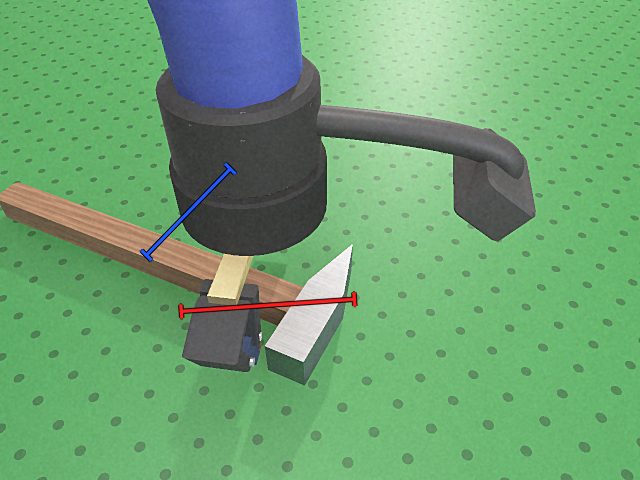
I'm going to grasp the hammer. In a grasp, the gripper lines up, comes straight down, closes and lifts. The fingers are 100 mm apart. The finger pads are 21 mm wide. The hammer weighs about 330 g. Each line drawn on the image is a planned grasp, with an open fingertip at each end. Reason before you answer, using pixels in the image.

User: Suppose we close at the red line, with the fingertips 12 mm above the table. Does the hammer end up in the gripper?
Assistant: Open fingertips: (181, 311) and (354, 299)
Way in: clear.
The fingers overlap it by 11 mm from their tips.
Width at the pads: 72 mm
Once gripped, the pads press on it about 35° from head-on.
Weight: about 330 g
Center of mass: (285, 305), 9 mm horizontally from the middle of where it's gripped
The pads can hold that.
Answer: Yes
